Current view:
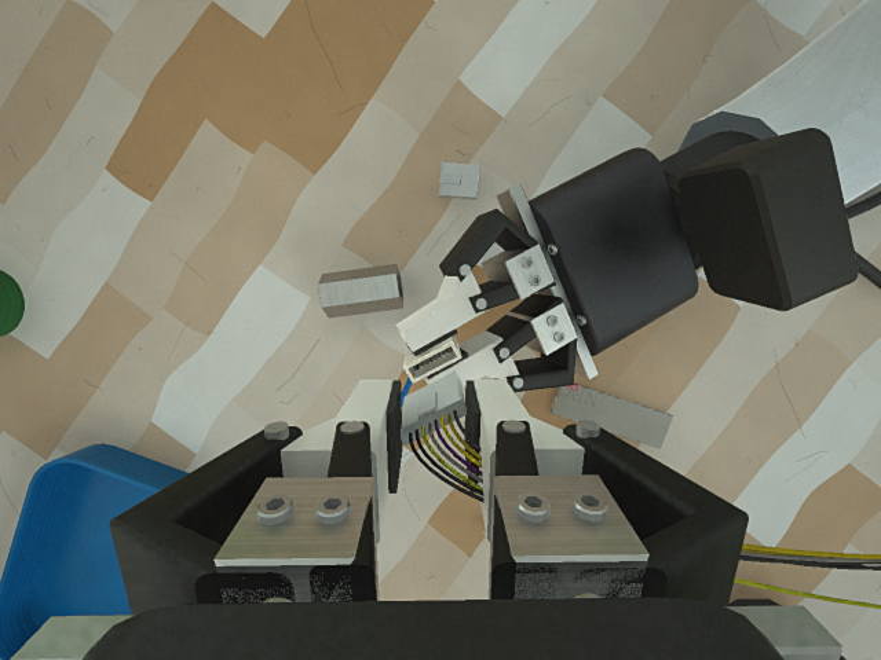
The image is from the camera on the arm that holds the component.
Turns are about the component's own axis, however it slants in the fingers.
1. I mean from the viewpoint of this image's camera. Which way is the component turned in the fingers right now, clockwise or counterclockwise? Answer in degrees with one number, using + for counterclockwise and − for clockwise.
28.9
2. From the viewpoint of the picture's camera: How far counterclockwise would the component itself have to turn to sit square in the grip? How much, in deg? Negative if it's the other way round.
-28.9
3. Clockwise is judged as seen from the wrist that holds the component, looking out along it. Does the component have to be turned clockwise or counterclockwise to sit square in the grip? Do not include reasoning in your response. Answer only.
clockwise
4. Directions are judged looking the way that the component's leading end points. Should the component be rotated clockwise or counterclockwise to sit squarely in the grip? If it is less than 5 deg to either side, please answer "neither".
clockwise
